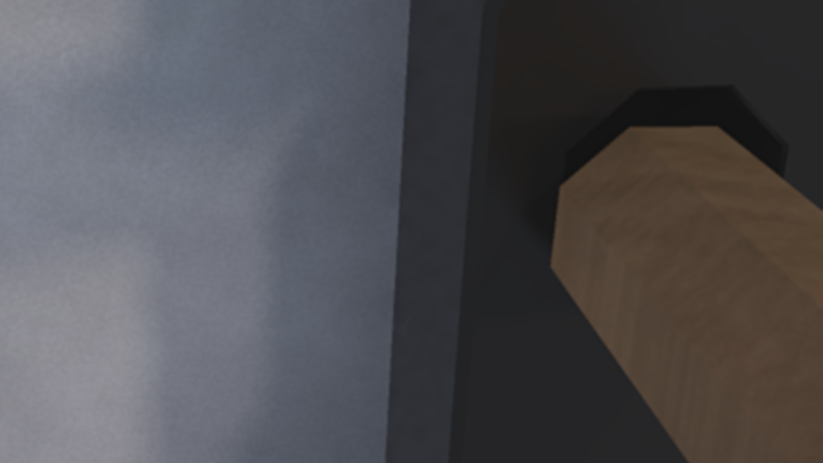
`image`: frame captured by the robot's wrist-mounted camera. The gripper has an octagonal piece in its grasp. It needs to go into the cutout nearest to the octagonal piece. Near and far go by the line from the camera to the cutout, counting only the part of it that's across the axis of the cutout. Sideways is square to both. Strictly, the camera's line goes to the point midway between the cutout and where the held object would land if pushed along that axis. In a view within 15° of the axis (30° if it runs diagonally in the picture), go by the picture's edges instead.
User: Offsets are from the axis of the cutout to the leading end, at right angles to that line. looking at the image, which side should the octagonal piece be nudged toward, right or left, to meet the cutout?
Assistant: right
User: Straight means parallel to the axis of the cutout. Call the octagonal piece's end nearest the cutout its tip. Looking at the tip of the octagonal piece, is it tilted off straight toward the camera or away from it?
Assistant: Away
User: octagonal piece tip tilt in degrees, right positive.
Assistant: -2
